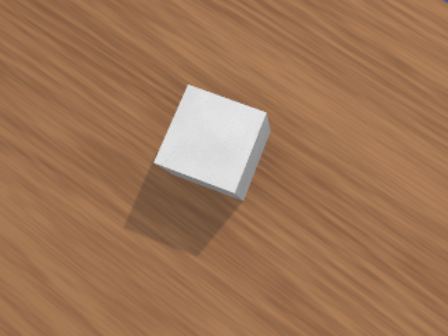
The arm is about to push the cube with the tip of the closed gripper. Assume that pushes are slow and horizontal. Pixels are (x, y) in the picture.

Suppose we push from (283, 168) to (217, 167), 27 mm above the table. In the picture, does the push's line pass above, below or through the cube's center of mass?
Below it

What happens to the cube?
It slides, and turns clockwise by about 30° (seen from above).
